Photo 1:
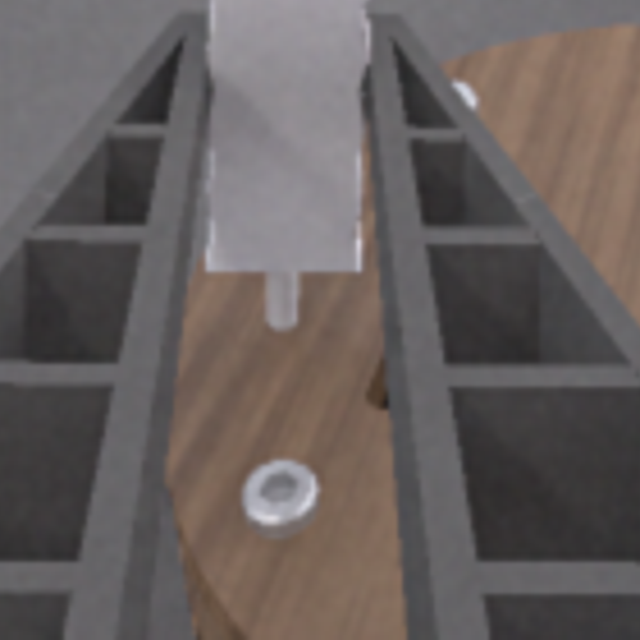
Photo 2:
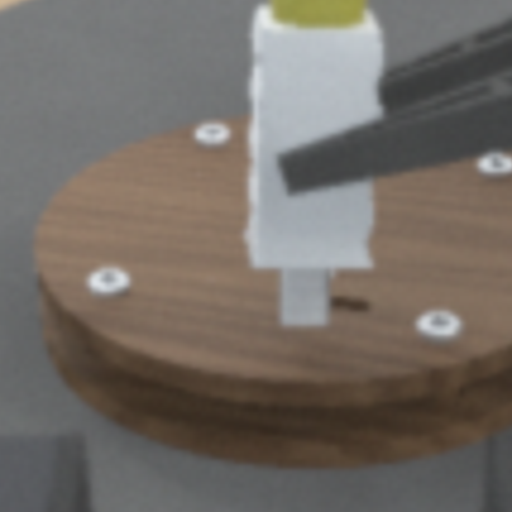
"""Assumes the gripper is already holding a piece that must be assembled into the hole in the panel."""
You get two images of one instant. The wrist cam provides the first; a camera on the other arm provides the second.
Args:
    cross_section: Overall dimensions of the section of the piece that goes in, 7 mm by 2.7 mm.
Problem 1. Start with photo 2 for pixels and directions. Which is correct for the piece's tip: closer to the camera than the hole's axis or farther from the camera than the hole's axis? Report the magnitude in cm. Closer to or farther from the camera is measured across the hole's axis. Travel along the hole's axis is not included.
0.99 cm closer
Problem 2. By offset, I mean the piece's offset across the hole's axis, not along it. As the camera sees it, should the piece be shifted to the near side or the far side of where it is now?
the far side
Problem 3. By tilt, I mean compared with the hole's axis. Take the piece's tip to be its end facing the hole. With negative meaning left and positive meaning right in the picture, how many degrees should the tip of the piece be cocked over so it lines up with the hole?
2°
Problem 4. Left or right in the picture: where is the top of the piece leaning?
Right
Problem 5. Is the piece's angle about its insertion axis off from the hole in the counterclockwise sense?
Yes.
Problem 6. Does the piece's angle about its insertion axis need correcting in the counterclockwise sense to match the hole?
No.
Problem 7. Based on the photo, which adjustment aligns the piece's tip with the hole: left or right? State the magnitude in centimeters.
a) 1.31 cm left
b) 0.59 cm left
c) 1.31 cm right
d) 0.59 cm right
d
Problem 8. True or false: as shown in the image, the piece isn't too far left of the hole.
False
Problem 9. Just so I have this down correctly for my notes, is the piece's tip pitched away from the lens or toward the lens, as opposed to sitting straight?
Toward
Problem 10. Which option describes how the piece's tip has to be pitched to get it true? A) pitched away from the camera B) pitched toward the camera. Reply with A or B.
A
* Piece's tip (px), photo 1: (282, 300)
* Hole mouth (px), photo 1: (392, 375)
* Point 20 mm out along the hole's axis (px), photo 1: (365, 176)
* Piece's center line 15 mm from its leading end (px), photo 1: (285, 161)
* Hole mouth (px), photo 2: (345, 303)
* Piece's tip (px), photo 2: (303, 322)
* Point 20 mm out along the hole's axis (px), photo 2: (347, 178)
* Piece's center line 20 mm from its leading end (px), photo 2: (310, 184)
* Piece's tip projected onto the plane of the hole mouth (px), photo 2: (303, 339)
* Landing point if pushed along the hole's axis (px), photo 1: (286, 326)
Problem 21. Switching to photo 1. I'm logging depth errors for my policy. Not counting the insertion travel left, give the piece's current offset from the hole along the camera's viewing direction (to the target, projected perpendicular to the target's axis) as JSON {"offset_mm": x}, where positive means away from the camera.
{"offset_mm": 7.7}
